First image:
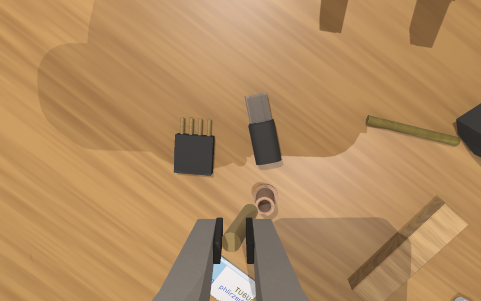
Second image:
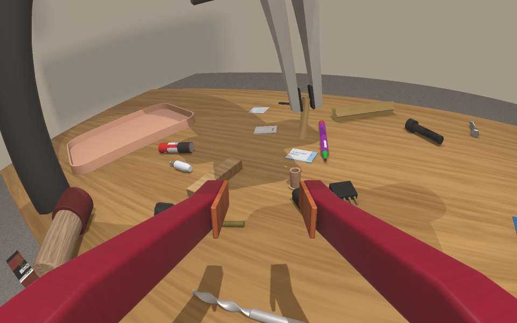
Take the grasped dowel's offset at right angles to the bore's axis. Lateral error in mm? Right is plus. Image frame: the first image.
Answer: -6.3 mm
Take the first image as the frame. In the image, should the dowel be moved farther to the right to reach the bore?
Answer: Yes
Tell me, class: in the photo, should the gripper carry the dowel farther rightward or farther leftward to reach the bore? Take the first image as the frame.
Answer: It should carry it farther rightward.
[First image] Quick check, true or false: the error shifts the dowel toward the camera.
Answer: True
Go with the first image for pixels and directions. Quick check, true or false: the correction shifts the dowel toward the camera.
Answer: False
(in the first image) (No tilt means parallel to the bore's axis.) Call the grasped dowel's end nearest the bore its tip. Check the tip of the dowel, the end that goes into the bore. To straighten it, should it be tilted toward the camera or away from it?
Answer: Toward the camera
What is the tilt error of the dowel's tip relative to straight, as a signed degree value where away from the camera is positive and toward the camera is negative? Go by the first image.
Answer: +2°
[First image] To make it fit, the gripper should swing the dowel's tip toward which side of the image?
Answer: Left
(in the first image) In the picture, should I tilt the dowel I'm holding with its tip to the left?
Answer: Yes
